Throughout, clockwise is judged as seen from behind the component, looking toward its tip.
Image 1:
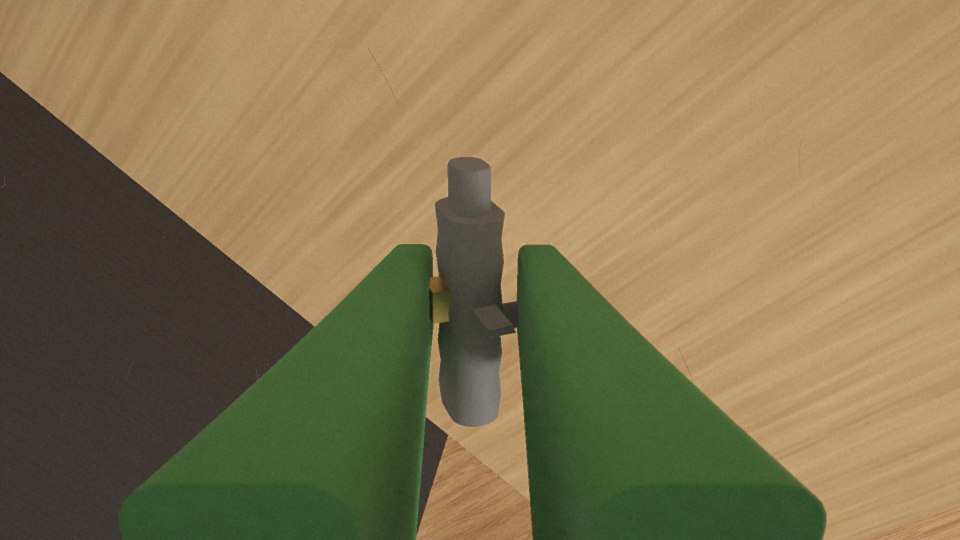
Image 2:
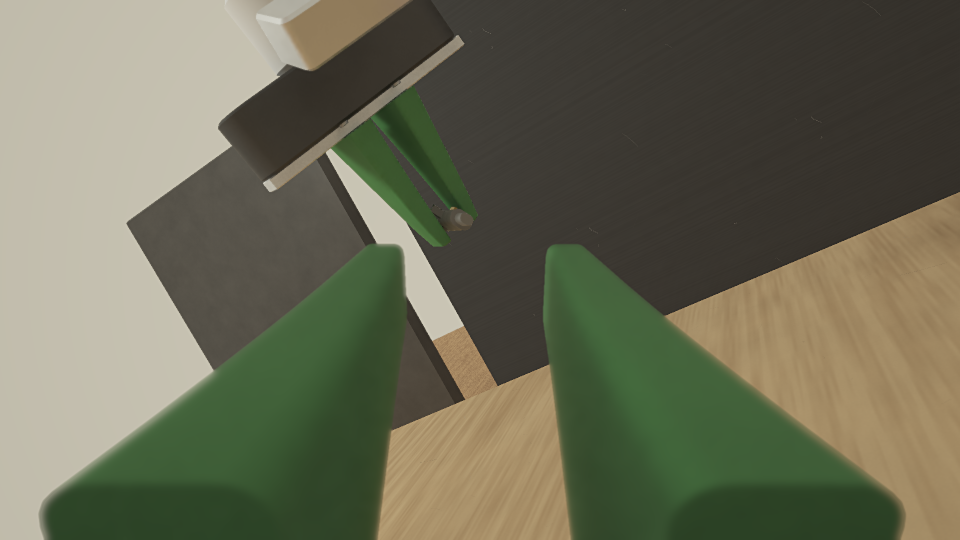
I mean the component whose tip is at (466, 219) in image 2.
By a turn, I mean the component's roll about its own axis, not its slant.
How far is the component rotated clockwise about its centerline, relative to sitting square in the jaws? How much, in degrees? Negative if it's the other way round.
21
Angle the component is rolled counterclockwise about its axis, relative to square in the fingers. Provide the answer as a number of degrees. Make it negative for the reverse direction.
-21
